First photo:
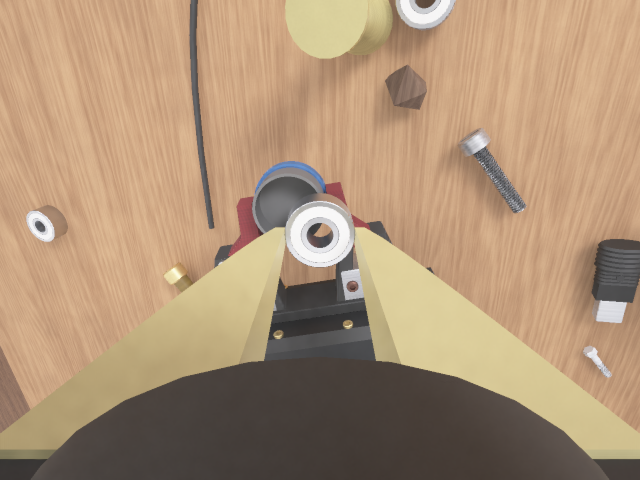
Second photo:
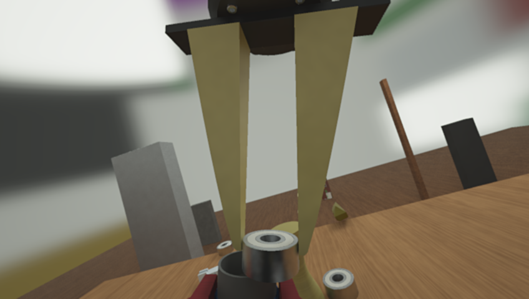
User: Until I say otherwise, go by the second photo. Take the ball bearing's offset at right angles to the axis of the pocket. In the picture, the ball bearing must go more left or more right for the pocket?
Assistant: More left

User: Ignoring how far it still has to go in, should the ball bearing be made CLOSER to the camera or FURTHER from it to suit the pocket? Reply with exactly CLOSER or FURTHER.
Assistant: FURTHER

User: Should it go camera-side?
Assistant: No.
